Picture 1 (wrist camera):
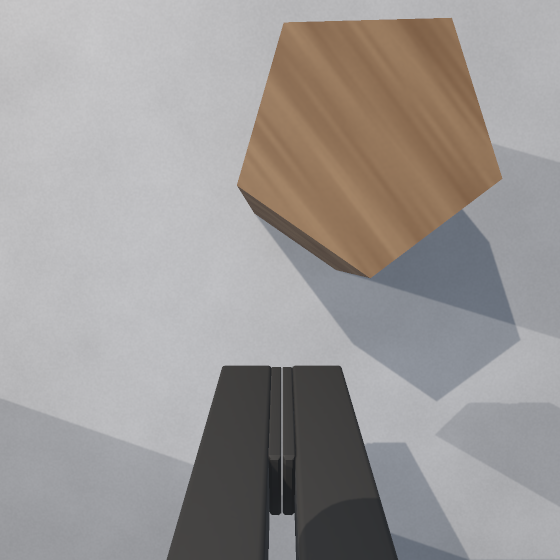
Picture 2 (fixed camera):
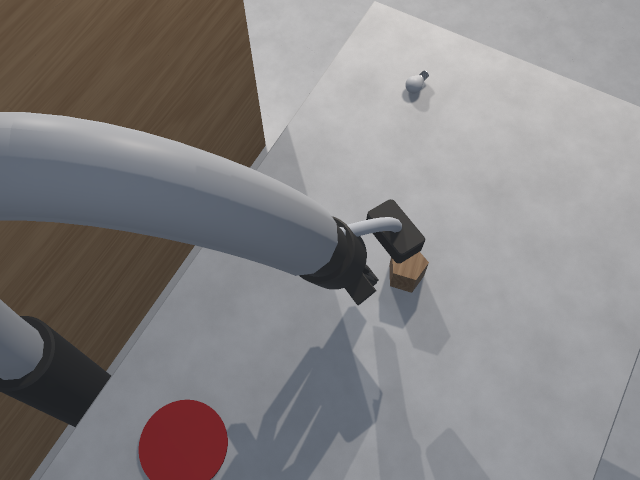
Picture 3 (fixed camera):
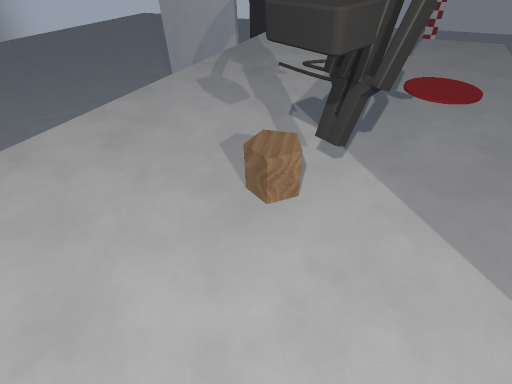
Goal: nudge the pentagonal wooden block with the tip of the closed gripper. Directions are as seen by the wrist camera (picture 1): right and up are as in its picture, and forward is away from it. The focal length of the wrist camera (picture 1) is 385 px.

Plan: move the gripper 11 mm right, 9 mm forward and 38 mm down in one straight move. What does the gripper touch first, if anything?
Nothing

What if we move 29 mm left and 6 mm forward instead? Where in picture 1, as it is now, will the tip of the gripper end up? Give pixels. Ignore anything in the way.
[147, 384]

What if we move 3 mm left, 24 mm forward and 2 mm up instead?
[271, 356]

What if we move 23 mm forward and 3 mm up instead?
[281, 354]

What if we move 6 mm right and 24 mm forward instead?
[304, 365]

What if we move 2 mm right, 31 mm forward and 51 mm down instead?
[287, 540]
